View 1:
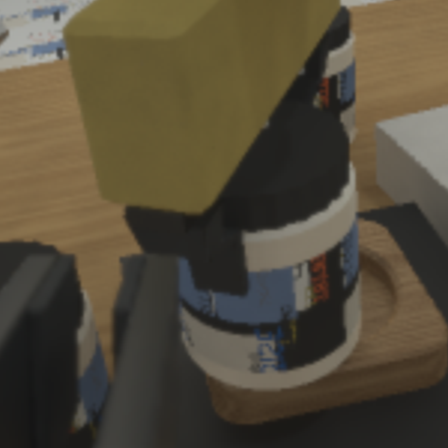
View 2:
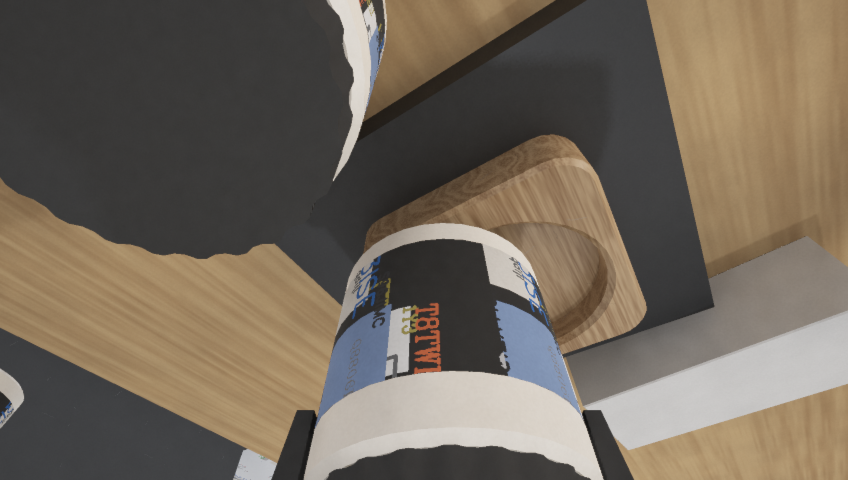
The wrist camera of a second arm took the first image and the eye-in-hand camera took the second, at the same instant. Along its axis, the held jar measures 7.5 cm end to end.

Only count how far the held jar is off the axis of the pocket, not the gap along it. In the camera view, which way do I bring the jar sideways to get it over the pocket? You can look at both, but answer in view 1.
To the right

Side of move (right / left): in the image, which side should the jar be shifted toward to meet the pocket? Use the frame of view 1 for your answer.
Right

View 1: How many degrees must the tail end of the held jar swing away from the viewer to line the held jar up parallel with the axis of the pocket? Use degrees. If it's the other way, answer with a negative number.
0

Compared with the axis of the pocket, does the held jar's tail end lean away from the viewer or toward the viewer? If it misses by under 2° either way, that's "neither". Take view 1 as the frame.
neither

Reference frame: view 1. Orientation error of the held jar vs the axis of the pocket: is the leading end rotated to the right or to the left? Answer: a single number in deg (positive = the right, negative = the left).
1

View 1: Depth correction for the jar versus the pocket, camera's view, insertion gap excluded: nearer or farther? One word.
farther

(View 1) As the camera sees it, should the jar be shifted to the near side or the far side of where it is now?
the far side
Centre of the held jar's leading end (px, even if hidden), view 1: (271, 325)
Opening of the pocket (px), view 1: (310, 288)
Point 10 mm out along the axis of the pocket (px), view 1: (309, 268)
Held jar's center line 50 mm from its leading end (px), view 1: (258, 210)
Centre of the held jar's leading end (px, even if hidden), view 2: (441, 296)
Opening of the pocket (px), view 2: (517, 299)
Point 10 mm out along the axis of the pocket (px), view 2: (523, 321)
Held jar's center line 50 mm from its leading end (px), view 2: (448, 448)
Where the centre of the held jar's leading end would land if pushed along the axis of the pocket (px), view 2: (440, 286)
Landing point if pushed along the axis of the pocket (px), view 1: (272, 335)
